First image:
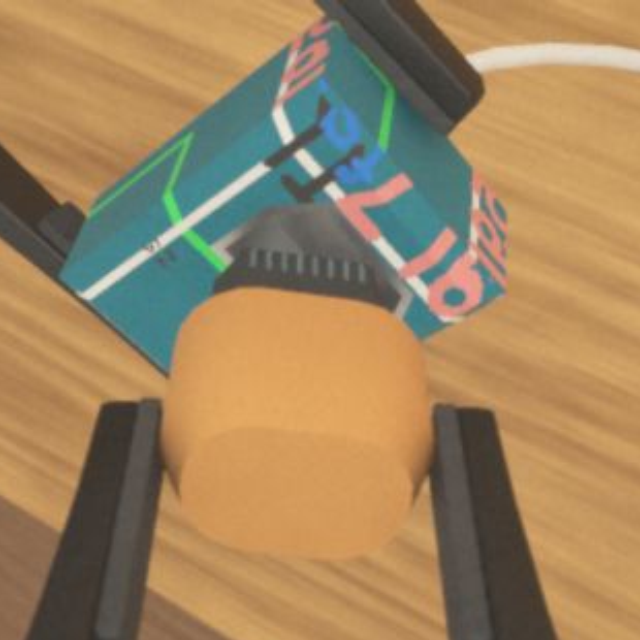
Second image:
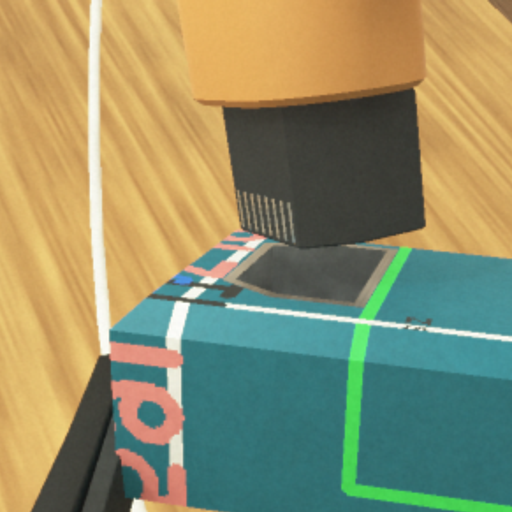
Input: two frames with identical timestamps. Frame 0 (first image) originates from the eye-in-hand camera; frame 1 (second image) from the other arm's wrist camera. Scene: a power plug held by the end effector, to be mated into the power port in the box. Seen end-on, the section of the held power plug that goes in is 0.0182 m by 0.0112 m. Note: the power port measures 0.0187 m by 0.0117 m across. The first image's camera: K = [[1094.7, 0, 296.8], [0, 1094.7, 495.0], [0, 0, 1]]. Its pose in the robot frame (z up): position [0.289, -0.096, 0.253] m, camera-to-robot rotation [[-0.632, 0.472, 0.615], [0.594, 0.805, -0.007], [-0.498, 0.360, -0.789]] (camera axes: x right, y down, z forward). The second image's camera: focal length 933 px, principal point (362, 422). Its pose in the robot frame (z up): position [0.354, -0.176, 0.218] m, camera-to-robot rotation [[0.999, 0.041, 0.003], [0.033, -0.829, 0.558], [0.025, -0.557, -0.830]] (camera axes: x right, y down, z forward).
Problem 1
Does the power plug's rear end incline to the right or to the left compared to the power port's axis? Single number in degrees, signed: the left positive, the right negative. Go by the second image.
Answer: 9
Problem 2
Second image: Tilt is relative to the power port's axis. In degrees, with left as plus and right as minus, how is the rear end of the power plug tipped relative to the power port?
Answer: +9°
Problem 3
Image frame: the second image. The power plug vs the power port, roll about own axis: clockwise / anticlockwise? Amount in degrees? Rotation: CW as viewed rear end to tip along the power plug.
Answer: anticlockwise, 41°
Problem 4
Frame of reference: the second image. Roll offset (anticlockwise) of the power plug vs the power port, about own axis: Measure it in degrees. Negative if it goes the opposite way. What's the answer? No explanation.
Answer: 41
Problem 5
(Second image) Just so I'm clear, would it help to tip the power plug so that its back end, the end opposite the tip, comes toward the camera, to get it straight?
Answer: Yes
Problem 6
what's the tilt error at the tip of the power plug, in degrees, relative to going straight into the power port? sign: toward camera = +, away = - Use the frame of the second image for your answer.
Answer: +2°
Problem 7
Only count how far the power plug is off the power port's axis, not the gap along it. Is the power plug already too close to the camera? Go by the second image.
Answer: Yes
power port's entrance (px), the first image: (322, 281)
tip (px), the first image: (299, 301)
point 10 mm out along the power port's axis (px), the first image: (310, 341)
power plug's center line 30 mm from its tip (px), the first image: (296, 492)
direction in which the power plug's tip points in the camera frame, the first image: [0.01, -0.66, 0.75]
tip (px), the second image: (322, 228)
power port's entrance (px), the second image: (313, 268)
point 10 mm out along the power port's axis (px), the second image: (317, 163)
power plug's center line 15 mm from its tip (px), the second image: (302, 57)
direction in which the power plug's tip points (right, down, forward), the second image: [0.10, 0.91, 0.40]
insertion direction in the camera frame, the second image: [-0.06, 0.90, 0.42]
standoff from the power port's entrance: 4.4 mm
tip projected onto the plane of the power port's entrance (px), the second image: (320, 273)
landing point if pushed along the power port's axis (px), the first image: (304, 276)
